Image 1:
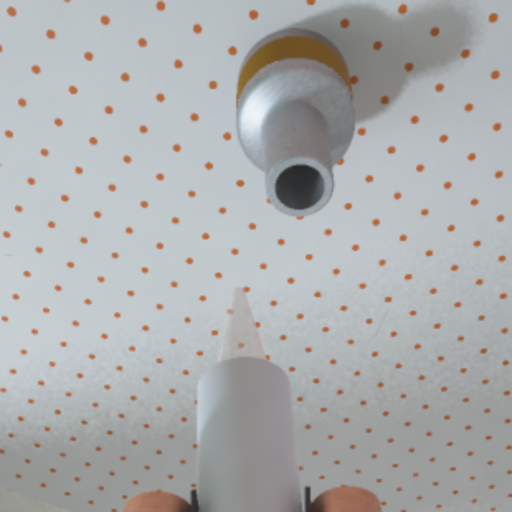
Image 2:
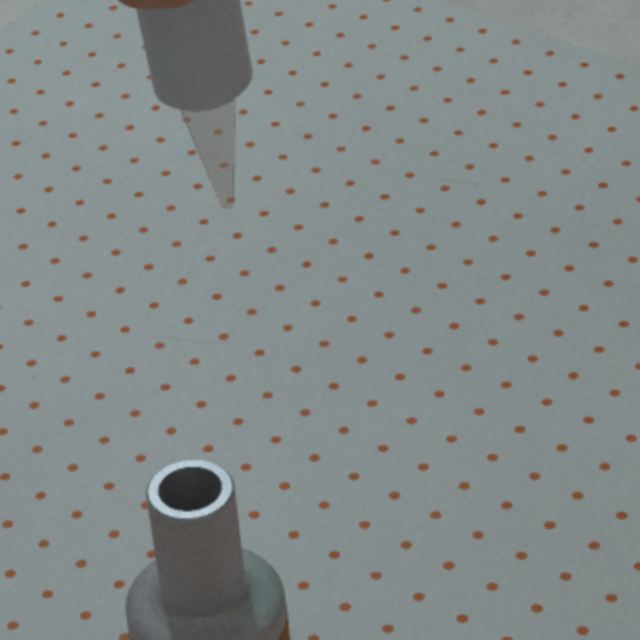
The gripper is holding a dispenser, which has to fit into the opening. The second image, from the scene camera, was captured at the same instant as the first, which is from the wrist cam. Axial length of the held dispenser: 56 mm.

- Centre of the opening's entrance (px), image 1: [299, 187]
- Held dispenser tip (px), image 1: [239, 291]
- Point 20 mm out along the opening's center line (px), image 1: [303, 250]
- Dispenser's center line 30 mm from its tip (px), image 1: [246, 446]
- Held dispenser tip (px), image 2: [227, 205]
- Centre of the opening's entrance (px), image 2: [190, 488]
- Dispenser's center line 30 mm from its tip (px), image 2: [189, 12]
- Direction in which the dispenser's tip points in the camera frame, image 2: [0.17, 0.68, 0.71]
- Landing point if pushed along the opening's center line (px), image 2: [252, 439]
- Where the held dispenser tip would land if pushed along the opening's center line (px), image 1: [241, 148]
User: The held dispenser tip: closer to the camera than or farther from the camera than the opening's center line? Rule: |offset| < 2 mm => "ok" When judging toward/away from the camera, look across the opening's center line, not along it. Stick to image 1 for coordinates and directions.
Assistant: Closer
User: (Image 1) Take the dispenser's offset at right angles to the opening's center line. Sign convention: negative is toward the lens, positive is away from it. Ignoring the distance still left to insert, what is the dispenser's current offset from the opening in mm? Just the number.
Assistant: -8.0
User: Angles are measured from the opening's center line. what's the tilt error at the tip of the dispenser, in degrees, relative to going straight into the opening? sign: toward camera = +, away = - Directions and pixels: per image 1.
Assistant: +4°
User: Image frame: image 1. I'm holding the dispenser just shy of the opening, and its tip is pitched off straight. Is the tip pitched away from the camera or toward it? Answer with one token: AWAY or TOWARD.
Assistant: TOWARD
